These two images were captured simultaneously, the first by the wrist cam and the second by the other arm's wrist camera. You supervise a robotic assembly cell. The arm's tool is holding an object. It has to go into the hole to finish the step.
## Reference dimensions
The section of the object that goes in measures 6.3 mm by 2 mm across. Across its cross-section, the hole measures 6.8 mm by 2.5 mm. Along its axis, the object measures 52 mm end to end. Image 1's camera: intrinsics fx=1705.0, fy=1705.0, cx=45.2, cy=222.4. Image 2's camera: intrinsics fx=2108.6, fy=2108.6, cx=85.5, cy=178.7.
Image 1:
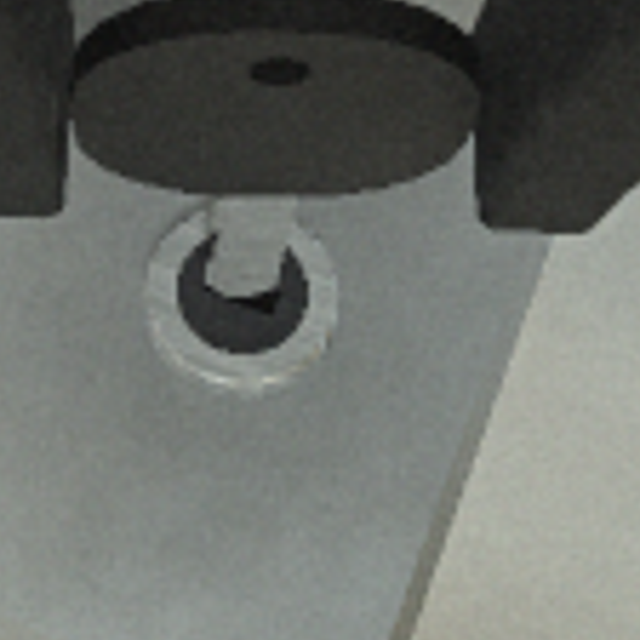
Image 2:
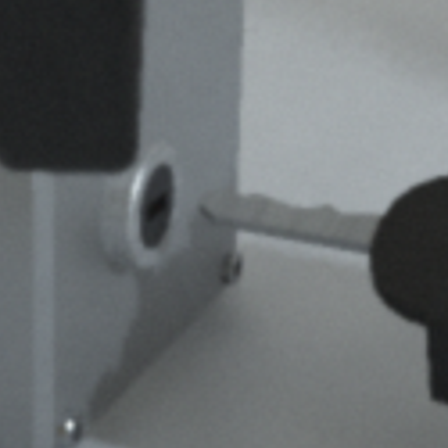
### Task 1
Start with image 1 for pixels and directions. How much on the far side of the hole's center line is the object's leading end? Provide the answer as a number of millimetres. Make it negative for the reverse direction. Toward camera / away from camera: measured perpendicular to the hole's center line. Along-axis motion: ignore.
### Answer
-1.8
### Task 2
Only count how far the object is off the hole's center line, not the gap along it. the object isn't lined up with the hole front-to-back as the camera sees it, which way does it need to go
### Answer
back, away from the camera
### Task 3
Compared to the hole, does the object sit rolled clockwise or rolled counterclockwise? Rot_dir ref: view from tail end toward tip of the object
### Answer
counterclockwise
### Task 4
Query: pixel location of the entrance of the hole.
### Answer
(242, 291)
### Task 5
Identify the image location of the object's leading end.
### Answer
(237, 285)
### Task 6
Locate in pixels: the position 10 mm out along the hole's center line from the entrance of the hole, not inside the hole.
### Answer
(249, 255)
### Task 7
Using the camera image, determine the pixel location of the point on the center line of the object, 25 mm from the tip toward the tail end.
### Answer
(256, 180)
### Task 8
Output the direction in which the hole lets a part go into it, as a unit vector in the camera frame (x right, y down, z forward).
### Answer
[0.05, 0.35, 0.93]
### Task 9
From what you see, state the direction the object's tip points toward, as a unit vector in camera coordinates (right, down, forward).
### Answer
[0.05, 0.35, 0.93]
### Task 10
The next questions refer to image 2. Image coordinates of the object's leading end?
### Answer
(201, 201)
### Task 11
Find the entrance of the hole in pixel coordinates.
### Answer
(157, 206)
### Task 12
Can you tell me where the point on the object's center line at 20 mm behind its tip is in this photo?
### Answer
(340, 227)
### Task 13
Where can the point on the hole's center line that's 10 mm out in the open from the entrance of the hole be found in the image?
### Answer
(224, 218)
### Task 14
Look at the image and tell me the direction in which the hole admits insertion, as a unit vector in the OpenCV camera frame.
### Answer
[-0.90, -0.16, 0.39]
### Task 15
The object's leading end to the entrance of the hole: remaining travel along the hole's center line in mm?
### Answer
6.6 mm
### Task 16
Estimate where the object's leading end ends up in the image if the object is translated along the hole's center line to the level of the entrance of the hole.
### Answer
(157, 193)
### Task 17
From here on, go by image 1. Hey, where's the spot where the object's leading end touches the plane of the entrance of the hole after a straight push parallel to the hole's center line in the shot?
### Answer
(233, 308)
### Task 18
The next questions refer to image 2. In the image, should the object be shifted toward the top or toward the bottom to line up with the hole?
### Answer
Toward the bottom
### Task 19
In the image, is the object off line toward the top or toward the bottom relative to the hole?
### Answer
Toward the top
